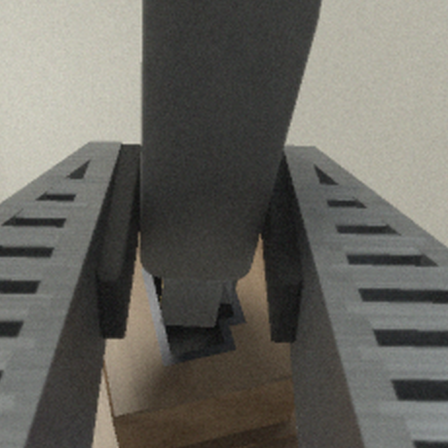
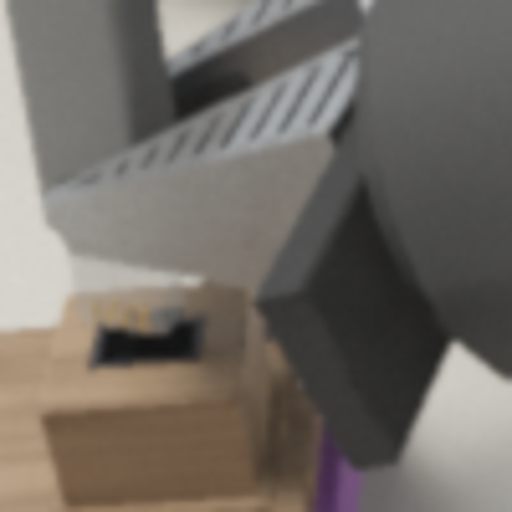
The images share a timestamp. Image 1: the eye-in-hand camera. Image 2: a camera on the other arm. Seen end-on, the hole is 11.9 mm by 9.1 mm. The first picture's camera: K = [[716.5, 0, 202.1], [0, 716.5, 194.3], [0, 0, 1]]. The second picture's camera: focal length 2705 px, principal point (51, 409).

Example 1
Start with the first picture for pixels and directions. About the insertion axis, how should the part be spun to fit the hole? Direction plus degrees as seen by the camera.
CCW 15°
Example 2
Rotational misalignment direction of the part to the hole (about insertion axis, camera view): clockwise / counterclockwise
clockwise
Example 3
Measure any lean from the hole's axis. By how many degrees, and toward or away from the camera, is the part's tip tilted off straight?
2 degrees, away from the camera.
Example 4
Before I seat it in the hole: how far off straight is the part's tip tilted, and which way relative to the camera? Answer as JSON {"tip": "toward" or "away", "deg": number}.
{"tip": "away", "deg": 2}
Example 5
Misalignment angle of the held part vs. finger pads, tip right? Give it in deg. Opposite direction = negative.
-4
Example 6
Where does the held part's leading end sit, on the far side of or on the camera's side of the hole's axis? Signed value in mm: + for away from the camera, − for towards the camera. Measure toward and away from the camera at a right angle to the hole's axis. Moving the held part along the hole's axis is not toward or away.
1.1
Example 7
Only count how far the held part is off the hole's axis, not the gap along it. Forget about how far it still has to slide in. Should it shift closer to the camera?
Yes
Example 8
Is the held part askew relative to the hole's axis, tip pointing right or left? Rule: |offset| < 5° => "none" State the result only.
none
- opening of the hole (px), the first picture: (187, 307)
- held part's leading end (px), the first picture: (188, 284)
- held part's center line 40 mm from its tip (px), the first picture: (218, 50)
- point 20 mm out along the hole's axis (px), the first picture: (186, 220)
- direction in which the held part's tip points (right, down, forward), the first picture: [-0.08, 0.57, 0.82]
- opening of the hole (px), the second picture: (147, 342)
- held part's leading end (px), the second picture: (133, 314)
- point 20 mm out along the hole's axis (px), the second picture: (117, 212)
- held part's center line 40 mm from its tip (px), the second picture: (86, 28)
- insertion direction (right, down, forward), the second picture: [0.20, 0.76, 0.61]
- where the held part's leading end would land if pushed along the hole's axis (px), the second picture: (139, 341)
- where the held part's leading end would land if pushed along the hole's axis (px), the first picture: (188, 300)
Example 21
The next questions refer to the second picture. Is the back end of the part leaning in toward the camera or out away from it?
away
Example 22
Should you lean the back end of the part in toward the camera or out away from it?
toward
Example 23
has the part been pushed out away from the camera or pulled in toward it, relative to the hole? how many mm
pushed out away from the camera, 0.7 mm
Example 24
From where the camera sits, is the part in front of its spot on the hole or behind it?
behind
